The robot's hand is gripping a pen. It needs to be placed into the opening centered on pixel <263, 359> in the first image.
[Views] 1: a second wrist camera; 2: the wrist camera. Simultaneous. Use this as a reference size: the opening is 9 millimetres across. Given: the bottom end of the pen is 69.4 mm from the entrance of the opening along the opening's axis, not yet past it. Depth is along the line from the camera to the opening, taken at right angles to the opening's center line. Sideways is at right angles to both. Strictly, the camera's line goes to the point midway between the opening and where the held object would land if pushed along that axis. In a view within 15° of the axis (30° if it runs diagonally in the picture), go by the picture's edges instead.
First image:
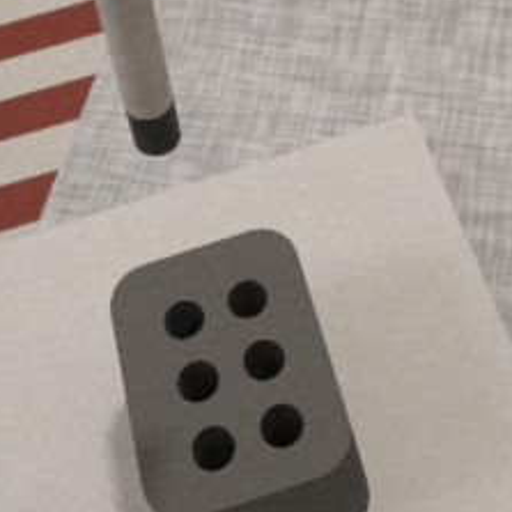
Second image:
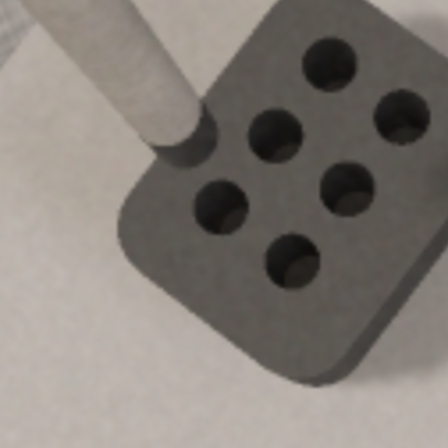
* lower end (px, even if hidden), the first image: [158, 139]
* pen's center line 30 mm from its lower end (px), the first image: [132, 32]
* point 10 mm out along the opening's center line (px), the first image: [255, 339]
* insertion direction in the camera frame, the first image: [0.16, 0.66, 0.74]
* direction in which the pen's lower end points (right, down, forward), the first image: [0.06, 0.66, 0.75]
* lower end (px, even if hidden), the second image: [186, 137]
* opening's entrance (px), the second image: [275, 135]
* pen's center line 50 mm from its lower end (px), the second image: [82, 6]
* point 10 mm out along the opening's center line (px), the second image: [269, 124]
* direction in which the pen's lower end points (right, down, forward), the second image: [0.15, 0.23, 0.96]
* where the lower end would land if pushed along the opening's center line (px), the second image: [251, 211]
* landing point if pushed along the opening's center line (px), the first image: [231, 315]
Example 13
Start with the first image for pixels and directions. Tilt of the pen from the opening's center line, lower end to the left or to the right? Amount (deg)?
left, 5°
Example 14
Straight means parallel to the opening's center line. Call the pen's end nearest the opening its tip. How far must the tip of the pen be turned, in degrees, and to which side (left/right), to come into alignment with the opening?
5 degrees, right
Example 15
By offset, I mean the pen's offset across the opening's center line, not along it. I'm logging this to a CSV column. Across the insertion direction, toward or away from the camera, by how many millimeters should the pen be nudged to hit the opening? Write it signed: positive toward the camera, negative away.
12.4
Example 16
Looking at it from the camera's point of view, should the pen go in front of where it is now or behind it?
front
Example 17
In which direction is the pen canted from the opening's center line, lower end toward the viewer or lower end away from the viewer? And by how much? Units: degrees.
away, 3°
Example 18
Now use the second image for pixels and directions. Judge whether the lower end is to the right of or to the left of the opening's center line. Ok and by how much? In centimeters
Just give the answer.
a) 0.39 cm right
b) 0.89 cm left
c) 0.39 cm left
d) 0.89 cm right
c
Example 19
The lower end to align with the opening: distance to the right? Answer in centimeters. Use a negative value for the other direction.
0.39
